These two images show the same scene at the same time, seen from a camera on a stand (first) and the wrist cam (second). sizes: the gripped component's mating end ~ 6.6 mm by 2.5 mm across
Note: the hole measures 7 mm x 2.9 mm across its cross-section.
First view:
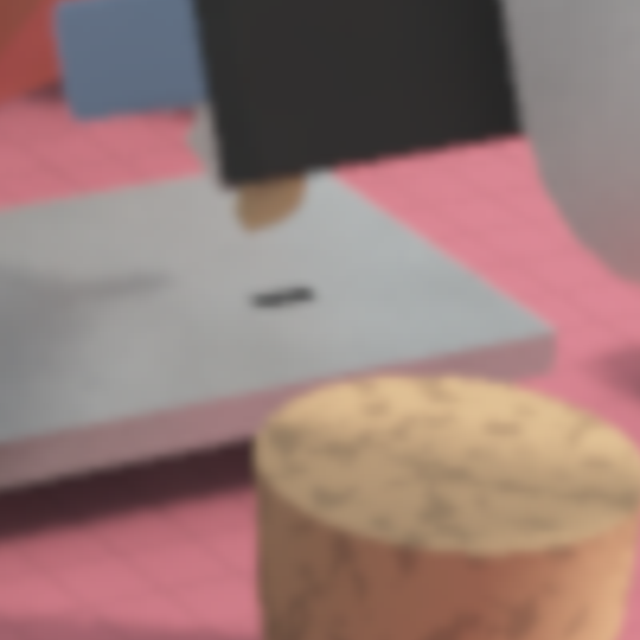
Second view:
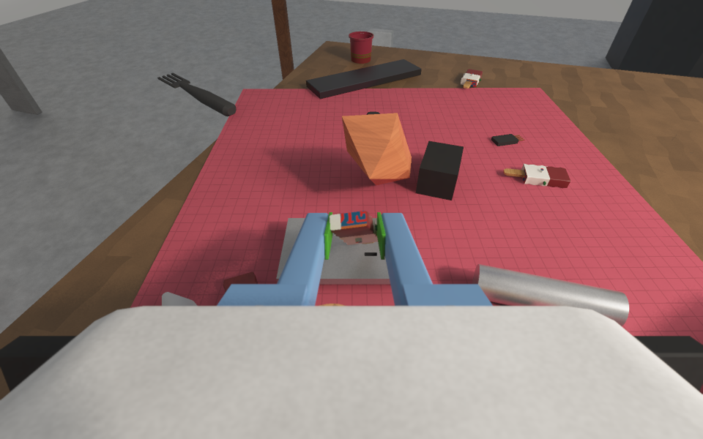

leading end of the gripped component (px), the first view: (264, 221)
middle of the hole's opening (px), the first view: (282, 298)
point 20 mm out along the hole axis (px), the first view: (298, 106)
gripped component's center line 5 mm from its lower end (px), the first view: (270, 192)
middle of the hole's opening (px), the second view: (370, 254)
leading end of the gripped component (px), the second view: (368, 242)
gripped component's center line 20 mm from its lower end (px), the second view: (360, 233)
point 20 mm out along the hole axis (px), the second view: (371, 228)
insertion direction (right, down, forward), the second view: [0.00, 0.72, 0.69]
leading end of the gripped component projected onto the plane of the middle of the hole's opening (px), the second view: (368, 250)
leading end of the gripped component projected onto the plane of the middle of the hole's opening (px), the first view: (259, 290)
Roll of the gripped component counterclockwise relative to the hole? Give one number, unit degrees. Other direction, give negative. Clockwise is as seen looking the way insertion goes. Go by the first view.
0
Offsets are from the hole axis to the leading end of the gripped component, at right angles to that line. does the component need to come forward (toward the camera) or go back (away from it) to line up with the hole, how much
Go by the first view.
forward, 1 mm
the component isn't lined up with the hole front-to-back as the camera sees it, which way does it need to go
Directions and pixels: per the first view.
forward, toward the camera
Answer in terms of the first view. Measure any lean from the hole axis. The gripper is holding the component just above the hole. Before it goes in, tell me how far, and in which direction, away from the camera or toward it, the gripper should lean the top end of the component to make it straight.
33 degrees, away from the camera
